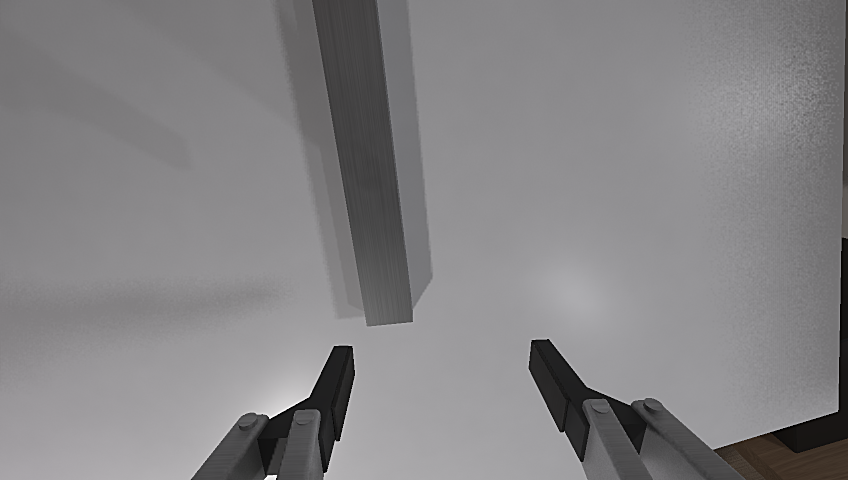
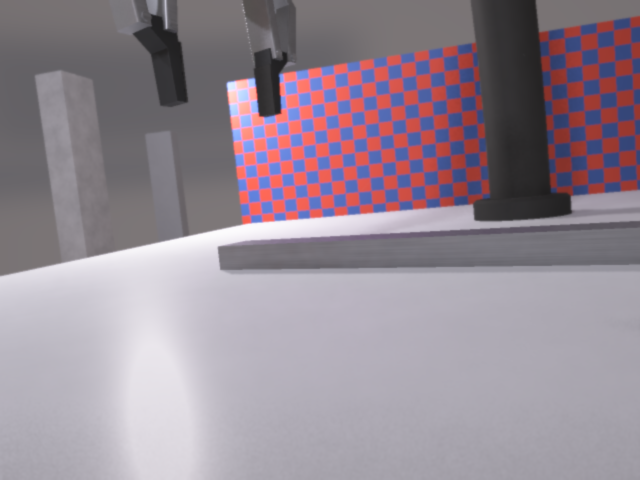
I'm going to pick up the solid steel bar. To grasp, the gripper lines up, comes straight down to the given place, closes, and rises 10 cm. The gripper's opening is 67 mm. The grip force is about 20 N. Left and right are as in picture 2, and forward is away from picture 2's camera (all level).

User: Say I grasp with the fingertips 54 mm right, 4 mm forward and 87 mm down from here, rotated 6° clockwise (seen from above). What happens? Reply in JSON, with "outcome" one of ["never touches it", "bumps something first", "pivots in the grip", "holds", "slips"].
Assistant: {"outcome": "pivots in the grip"}
